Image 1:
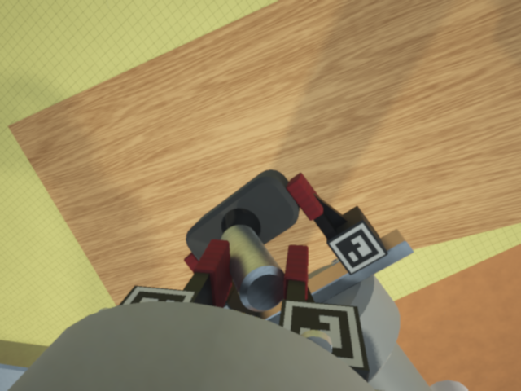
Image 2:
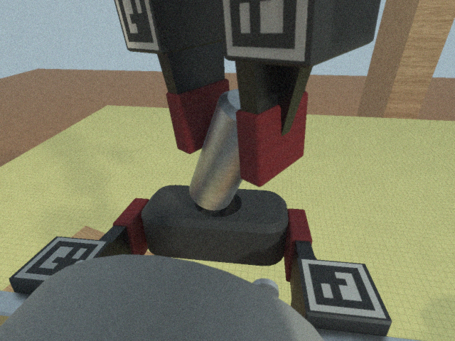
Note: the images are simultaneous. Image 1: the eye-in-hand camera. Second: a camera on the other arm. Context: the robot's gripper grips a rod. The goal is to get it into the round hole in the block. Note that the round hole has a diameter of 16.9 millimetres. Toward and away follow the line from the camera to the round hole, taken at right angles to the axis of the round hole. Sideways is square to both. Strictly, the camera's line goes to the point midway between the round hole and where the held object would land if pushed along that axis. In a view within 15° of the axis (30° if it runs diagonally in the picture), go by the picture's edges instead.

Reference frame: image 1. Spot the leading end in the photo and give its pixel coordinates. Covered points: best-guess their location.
(237, 240)
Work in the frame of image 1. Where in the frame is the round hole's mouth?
(240, 227)
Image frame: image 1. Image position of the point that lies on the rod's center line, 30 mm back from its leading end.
(258, 278)
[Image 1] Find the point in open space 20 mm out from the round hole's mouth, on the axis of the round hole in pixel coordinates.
(228, 248)
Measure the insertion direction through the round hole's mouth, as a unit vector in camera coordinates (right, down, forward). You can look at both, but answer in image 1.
[0.16, -0.27, 0.95]
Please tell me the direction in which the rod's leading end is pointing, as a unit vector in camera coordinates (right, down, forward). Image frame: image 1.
[-0.28, -0.25, 0.92]
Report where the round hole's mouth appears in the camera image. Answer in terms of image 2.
(218, 202)
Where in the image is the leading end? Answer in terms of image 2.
(209, 194)
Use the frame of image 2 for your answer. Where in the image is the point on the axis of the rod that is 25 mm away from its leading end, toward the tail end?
(233, 141)
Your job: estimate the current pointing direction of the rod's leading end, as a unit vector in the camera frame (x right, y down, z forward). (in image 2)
[-0.31, 0.66, 0.69]
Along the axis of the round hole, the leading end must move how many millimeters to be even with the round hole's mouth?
5 mm
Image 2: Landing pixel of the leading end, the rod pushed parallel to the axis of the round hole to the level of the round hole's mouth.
(210, 206)
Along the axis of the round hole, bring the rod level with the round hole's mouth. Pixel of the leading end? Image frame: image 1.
(240, 235)
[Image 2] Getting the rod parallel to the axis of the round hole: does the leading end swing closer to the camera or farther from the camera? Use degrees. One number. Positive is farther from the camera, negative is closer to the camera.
-19
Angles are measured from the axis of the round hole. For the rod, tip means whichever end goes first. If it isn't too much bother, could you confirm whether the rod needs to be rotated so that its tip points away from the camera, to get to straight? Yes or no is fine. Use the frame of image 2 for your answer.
No
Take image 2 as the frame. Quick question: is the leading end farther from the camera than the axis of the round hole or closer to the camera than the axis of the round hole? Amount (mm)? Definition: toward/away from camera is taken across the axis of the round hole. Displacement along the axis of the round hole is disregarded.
Closer, 2 mm
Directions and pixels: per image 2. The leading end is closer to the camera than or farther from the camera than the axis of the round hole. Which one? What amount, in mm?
Closer, 2 mm
